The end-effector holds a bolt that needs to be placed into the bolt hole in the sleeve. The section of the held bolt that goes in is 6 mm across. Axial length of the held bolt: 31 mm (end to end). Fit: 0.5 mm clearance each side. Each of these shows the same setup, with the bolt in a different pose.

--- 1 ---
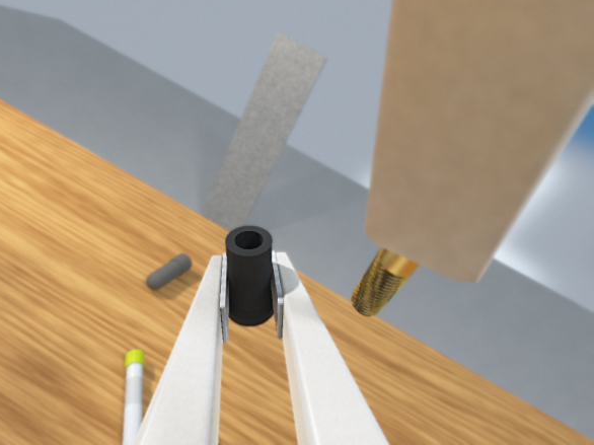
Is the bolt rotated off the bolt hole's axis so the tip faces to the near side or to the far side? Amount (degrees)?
Far side, 14 degrees
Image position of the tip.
[365, 302]

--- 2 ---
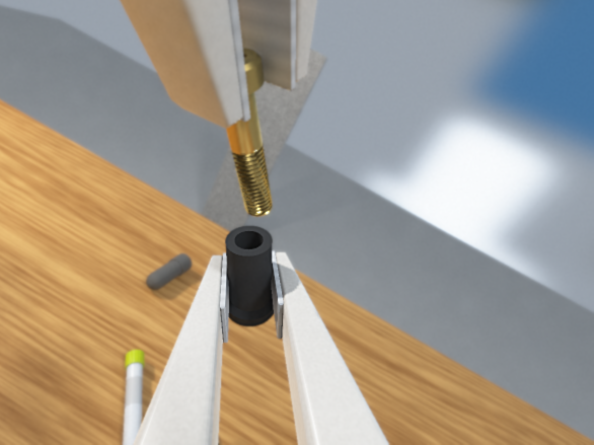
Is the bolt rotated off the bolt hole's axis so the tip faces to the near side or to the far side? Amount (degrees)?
Far side, 10 degrees
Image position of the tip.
[259, 207]

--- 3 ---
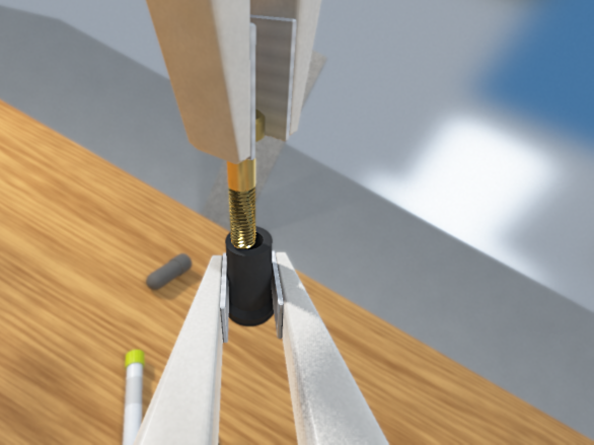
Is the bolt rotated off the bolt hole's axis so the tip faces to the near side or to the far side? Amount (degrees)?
0 degrees
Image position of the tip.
[243, 241]
